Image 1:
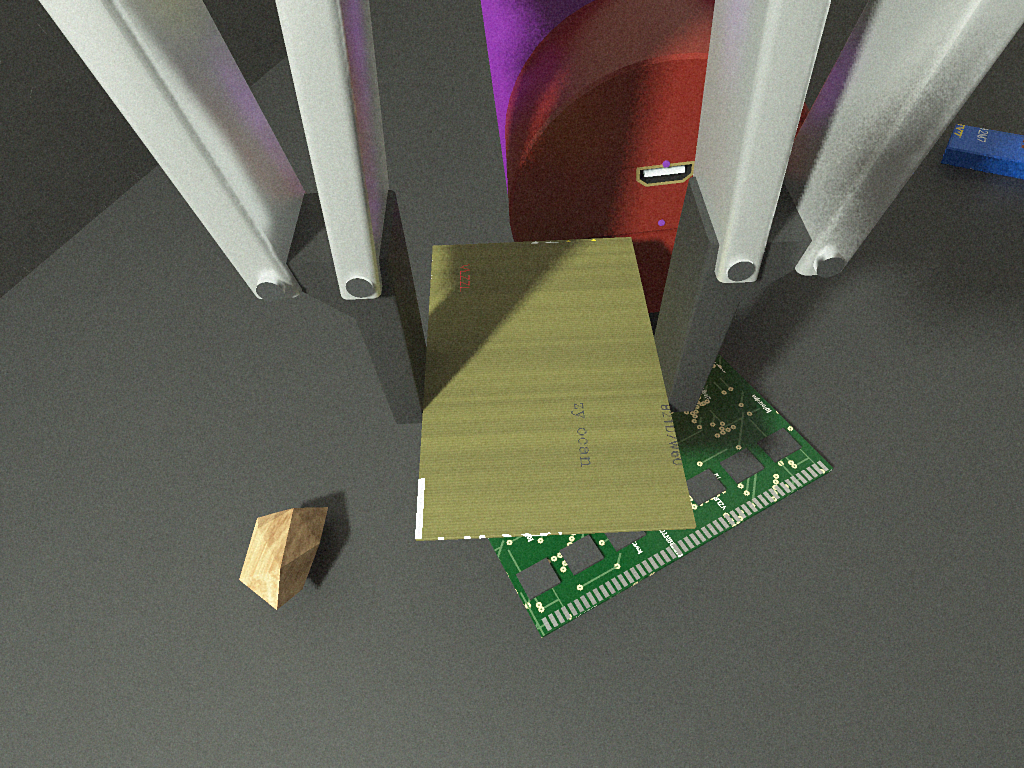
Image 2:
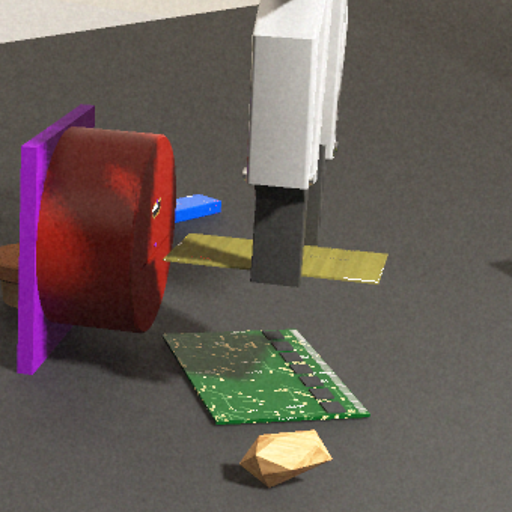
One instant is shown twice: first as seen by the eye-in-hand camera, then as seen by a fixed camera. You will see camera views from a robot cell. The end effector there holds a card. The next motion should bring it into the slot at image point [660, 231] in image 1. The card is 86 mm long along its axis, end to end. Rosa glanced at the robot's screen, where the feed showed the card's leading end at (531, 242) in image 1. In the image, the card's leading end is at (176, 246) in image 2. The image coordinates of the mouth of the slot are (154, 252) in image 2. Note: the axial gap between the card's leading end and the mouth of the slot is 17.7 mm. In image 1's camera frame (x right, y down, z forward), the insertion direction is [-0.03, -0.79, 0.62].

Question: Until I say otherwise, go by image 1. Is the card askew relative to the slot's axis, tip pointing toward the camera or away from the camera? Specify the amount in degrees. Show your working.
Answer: If it were straight, the card would be seen about 40° from end-on
It's seen about 40° from end-on
Its rear end leans 40 - 40 = 0°
Answer: 0°
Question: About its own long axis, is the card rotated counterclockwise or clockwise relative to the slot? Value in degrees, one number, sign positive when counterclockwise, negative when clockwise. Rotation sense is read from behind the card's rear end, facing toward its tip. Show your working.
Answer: Across its tip, its midline runs from (438, 246) to (625, 238)
Matched to the slot, that would run from (439, 252) to (626, 231)
So it's rolled about 5° clockwise
Answer: -5
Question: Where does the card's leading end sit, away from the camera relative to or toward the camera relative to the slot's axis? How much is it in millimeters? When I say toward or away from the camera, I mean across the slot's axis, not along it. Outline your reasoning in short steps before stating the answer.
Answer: Image 1: tip at (531, 242), slot at (660, 231)
Image 2: tip at (176, 246), slot at (154, 252)
Let g be the gap along the axis, d the offset away from image 1's camera, and s the offset to the right in image 1
s ≈ -36.4 mm
In image 1 it looks -7.7 mm out along the axis: 0.66 g + 0.75 d + 0.1 s = -7.7
In image 2 it looks 8.9 mm out along the axis: 0.98 g + 0.09 d + 0.18 s = 8.9
Solving: g = 17.7 mm, d = -21.0 mm
Answer: 21.0 mm toward
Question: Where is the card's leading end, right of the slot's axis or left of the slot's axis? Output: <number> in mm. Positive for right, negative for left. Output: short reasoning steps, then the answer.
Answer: Tip at (531, 242), slot at (660, 231)
Gap along the axis ≈ 17.7 mm
Pushed straight in, it lands at (528, 202)
Its miss has a component of 124.7 px left
Scale that way ≈ 3.42 px/mm
Offset = 124.7 / 3.42 = 36.5 mm
Answer: -36.5
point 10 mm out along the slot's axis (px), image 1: (666, 253)
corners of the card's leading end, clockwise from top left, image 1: (437, 244), (625, 236), (625, 239), (438, 247)
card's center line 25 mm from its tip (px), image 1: (537, 307)
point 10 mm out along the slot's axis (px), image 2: (176, 254)
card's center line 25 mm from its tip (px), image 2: (235, 252)
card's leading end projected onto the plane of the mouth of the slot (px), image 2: (135, 241)
